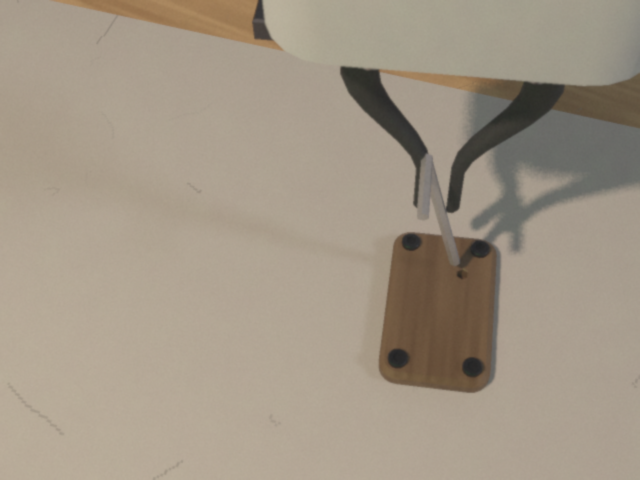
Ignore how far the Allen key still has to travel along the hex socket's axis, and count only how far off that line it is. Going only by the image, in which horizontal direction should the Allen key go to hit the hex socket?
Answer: Rightward

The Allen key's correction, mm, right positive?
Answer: 2.8 mm

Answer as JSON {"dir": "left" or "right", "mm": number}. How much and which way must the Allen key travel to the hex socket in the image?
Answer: {"dir": "right", "mm": 2.8}

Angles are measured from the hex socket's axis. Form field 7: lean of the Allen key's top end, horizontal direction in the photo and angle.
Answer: Left, 13°

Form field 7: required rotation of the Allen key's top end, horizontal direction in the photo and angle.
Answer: Right, 13°

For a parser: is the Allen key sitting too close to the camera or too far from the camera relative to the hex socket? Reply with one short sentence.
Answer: It is too far from the camera.
